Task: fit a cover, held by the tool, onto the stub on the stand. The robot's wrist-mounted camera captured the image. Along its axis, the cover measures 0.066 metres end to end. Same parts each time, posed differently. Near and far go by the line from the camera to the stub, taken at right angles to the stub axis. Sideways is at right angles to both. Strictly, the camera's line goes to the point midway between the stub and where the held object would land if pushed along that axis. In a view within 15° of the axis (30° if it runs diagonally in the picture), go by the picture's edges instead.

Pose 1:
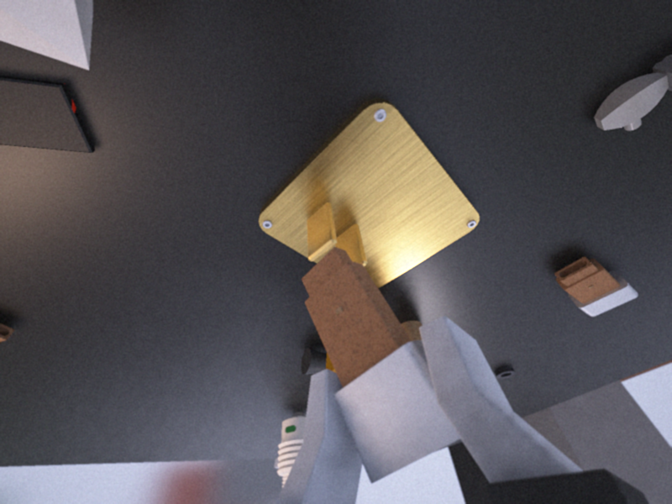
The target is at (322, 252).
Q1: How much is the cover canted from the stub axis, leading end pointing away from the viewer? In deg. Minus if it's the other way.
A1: -8.9
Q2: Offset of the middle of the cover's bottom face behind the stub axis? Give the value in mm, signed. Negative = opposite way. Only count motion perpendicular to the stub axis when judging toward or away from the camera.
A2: 0.1
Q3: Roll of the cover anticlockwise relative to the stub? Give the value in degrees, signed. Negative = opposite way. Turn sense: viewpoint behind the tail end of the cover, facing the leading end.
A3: 0.0
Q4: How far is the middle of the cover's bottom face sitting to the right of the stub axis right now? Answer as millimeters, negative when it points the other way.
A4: -0.1
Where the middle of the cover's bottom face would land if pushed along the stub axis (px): (322, 252)
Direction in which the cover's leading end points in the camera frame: [-0.43, -0.73, 0.53]

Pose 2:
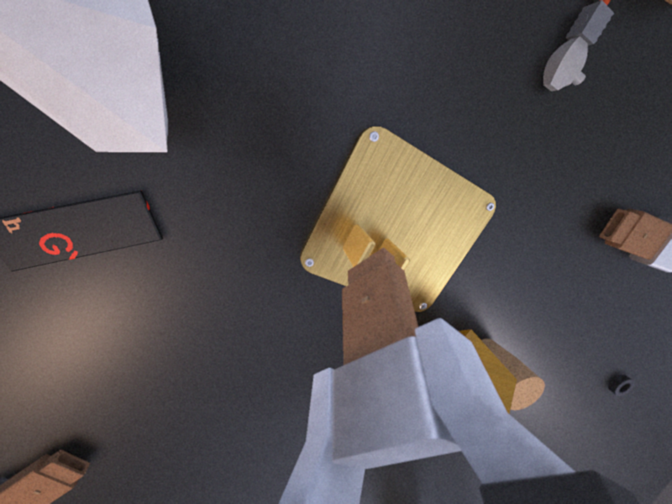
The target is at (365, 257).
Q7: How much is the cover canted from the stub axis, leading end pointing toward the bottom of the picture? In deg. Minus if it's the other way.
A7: -20.0
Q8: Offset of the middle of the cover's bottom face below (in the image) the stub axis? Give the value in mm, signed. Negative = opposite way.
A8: -0.2
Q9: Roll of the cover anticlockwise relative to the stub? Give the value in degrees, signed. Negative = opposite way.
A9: -15.9
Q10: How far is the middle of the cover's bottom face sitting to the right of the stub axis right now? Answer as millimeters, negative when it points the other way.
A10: 0.0
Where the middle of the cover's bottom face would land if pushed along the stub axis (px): (365, 257)
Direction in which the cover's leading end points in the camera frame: [0.00, -0.68, 0.73]

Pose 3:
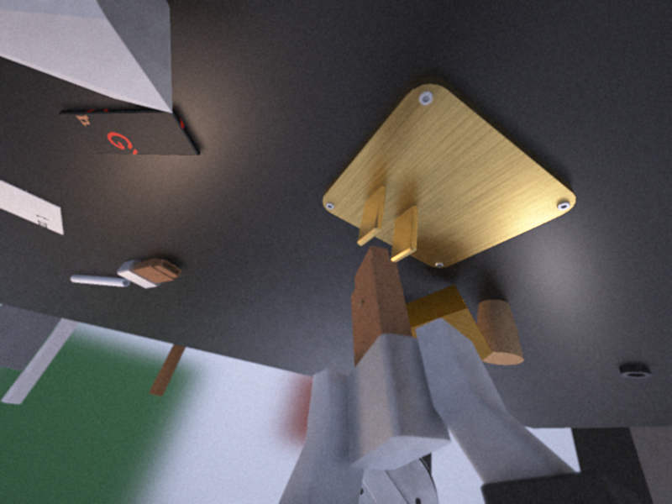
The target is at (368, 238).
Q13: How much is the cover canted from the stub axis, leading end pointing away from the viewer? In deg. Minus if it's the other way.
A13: 13.4
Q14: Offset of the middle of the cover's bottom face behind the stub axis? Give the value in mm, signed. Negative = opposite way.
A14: 1.9
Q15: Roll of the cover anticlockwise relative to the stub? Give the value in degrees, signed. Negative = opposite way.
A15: 14.1
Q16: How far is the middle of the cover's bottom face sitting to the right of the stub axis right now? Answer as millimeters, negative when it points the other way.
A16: 2.4
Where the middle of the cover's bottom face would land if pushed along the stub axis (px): (373, 241)
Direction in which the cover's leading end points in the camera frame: [0.00, -0.68, 0.73]

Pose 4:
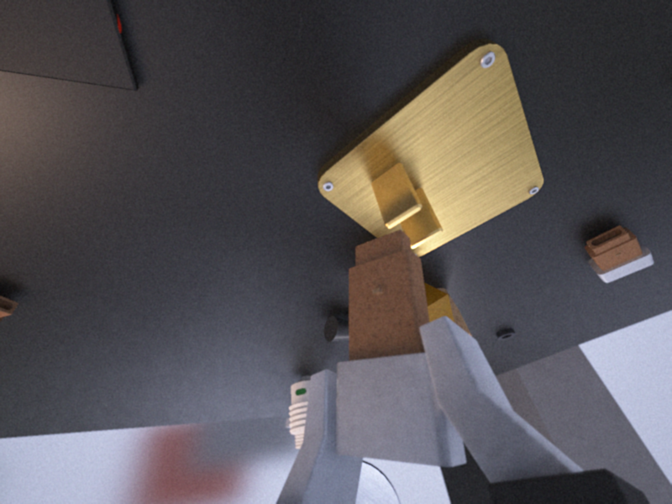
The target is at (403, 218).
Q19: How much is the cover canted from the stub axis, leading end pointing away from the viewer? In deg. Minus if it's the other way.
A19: -3.5
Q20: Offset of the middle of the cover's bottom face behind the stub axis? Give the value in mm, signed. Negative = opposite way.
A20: 3.3
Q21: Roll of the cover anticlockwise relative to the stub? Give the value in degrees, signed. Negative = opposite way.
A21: -1.1
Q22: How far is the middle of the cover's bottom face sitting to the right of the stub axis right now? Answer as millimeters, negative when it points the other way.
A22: -10.4
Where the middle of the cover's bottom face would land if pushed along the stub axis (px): (379, 233)
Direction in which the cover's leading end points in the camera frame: [0.02, -0.86, 0.50]

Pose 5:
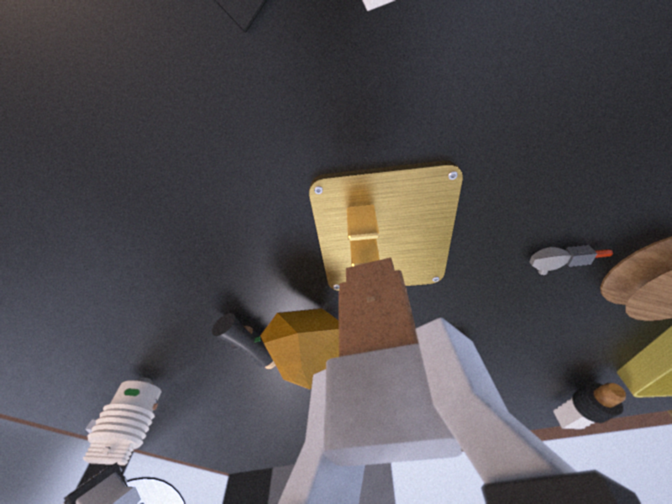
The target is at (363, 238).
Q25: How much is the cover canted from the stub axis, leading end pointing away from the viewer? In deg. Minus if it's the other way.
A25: 2.6
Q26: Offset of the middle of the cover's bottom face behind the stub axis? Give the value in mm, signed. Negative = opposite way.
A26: -1.4
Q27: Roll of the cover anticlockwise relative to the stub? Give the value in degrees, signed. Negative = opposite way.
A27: 11.6
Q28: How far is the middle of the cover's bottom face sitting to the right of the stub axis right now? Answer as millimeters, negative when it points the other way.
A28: 1.2
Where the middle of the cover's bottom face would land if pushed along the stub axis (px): (366, 235)
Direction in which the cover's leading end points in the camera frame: [0.01, -0.64, 0.77]
